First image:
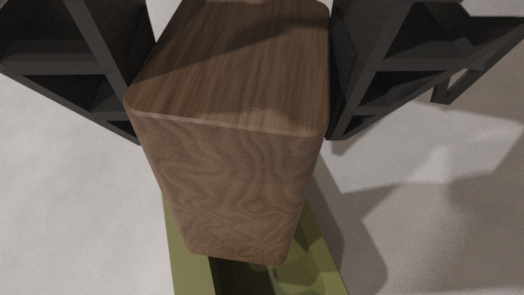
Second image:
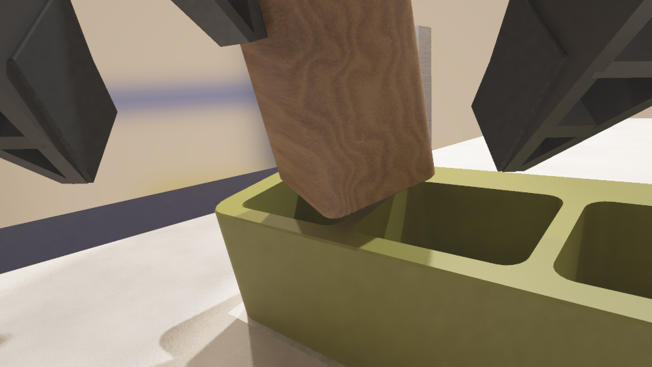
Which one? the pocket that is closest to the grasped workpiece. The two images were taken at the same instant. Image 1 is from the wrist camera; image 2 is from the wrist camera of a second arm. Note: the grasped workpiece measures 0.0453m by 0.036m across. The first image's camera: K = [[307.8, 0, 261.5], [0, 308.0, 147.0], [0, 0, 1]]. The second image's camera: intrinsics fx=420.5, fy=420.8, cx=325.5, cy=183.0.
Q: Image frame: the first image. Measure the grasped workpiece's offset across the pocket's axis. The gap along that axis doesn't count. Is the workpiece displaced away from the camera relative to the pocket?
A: Yes
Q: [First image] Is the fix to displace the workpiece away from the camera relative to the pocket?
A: No
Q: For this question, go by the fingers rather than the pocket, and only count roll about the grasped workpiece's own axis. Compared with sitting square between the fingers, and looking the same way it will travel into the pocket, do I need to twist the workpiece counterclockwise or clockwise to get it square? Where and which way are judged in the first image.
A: counterclockwise
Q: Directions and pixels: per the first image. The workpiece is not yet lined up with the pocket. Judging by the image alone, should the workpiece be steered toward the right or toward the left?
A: Toward the right
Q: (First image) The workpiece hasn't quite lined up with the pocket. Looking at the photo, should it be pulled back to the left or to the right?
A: It should be pulled back to the right.
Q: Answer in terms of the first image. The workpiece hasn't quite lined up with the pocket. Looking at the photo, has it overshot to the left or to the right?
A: It has overshot to the left.
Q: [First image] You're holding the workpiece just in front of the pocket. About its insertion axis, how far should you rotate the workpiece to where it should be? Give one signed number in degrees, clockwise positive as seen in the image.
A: -25°
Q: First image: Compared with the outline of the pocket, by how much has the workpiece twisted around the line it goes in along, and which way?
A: Clockwise, 25°.
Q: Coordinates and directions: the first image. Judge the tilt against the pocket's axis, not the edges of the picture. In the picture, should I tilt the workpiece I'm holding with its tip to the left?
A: No
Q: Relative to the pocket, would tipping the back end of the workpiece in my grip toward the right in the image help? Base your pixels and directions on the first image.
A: No
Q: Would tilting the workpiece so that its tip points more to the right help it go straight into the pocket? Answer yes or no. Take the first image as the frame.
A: yes
